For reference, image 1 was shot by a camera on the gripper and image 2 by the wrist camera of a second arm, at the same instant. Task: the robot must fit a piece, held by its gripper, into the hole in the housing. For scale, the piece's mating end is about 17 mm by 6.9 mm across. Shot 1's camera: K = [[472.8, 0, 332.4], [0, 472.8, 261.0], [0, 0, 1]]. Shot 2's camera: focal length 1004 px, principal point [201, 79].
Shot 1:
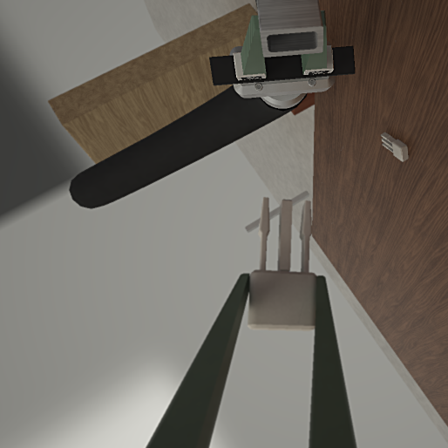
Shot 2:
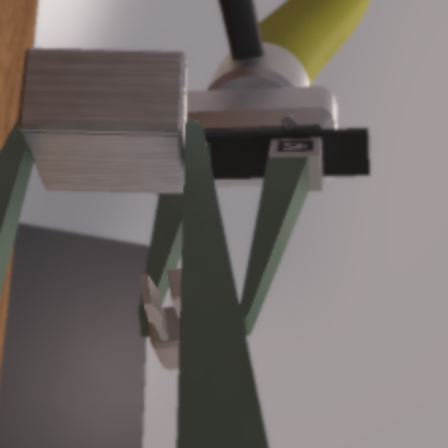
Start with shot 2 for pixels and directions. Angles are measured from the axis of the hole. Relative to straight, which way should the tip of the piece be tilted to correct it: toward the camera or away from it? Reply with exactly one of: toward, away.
toward
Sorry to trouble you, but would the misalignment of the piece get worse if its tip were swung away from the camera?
Yes
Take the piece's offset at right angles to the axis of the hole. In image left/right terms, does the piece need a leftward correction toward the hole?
Yes
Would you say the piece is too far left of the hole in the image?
No
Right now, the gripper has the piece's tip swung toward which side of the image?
Left
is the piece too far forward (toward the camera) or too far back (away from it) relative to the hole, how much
too far forward, 7.7 mm
